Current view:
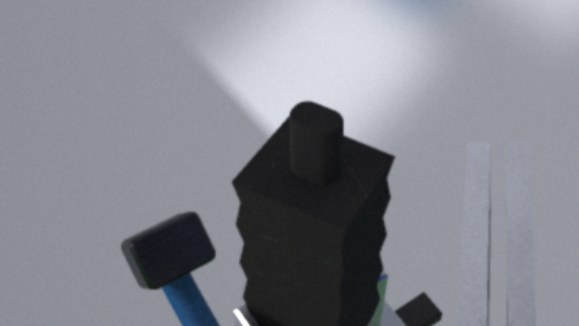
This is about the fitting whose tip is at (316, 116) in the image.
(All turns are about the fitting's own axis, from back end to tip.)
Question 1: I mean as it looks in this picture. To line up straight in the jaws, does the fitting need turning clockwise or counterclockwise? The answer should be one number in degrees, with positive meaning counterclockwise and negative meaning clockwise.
-27
